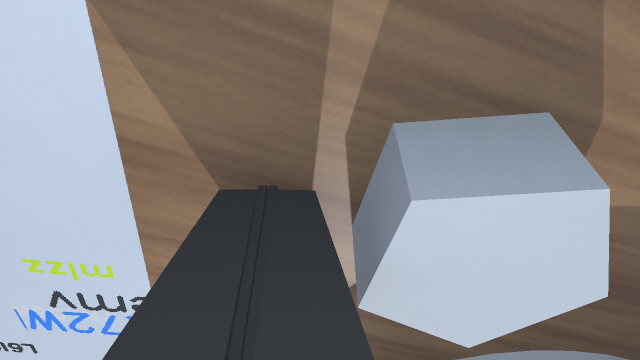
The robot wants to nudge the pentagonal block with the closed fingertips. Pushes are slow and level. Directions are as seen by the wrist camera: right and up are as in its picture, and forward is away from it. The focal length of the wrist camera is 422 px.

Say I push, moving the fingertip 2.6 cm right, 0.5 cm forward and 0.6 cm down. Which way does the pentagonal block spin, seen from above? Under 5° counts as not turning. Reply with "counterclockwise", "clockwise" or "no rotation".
counterclockwise

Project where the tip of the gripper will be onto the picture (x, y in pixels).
[392, 236]

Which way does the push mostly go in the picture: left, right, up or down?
right

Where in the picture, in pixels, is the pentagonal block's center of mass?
[471, 232]
